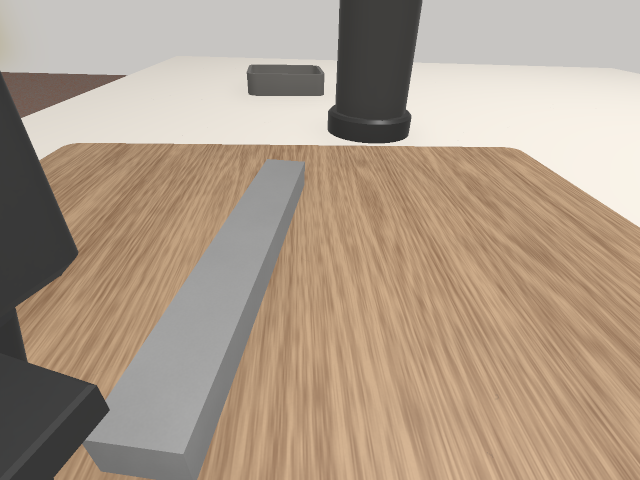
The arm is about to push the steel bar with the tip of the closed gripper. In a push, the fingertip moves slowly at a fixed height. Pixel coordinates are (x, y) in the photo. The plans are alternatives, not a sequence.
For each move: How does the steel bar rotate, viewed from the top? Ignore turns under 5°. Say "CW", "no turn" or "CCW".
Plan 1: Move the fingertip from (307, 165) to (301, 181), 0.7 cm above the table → no turn
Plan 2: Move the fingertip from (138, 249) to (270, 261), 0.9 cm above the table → CCW
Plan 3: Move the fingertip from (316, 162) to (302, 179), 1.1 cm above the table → no turn
